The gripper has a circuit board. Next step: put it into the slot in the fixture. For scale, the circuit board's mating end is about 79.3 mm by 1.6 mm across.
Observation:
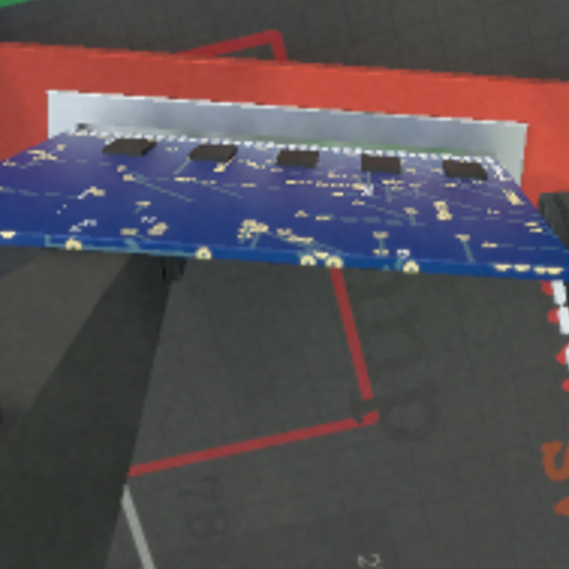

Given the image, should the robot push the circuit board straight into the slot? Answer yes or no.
No. Move the circuit board 0.5 mm down in the image. Then push it straight in.

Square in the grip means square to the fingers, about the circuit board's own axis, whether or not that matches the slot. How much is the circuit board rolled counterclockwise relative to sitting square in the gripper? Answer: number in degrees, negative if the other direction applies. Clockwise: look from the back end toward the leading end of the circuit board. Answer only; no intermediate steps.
-4

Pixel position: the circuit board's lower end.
(283, 148)

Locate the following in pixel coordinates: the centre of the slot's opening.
(286, 144)

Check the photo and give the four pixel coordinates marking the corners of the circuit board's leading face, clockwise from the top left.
(78, 130), (488, 158), (487, 166), (78, 138)

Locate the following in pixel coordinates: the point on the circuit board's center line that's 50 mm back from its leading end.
(249, 215)

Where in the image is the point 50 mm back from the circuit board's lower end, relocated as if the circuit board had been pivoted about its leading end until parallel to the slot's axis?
(249, 215)

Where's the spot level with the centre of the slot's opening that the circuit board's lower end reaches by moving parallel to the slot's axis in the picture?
(287, 142)
